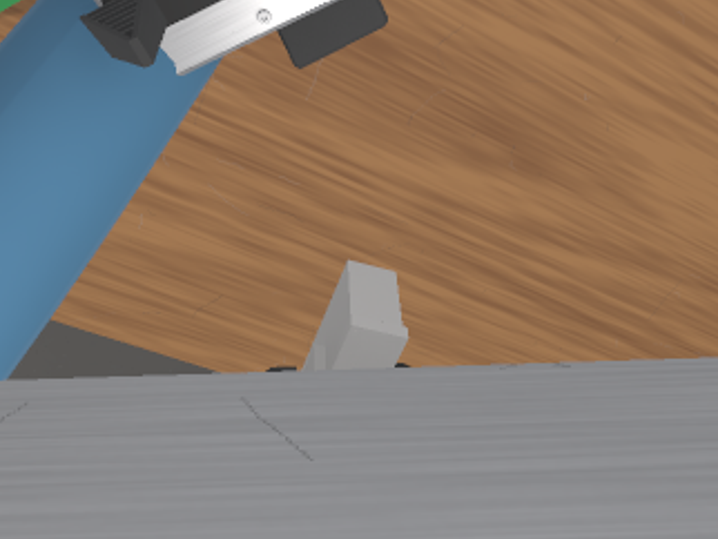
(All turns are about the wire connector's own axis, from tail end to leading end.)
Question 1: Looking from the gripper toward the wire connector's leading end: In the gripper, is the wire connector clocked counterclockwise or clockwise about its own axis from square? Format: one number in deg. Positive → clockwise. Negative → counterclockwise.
19.5
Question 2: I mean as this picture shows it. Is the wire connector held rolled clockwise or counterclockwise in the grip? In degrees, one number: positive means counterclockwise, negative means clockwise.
-19.5
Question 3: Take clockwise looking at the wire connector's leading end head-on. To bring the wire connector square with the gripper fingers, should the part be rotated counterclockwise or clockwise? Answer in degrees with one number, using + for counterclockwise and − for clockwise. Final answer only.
-19.5
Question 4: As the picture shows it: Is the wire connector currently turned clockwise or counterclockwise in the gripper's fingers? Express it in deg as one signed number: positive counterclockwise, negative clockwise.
-19.5
